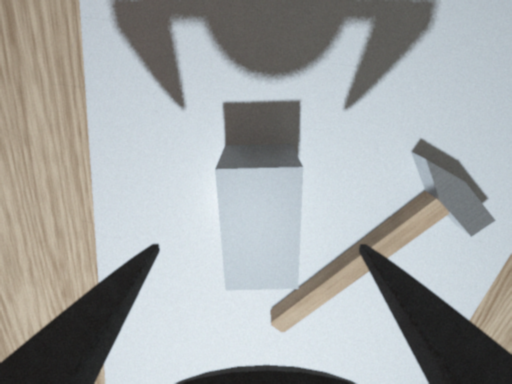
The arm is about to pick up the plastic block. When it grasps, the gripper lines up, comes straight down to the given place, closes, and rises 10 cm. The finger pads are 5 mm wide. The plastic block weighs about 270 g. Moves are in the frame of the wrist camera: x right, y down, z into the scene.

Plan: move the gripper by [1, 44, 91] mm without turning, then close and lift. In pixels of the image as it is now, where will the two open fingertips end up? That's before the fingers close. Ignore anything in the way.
[198, 279] and [320, 279]

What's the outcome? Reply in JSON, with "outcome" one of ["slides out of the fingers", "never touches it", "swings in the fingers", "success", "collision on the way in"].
{"outcome": "never touches it"}

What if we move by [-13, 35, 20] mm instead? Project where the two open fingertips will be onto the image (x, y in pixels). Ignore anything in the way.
[149, 300] and [324, 301]

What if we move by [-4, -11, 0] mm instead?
[151, 225] and [351, 226]
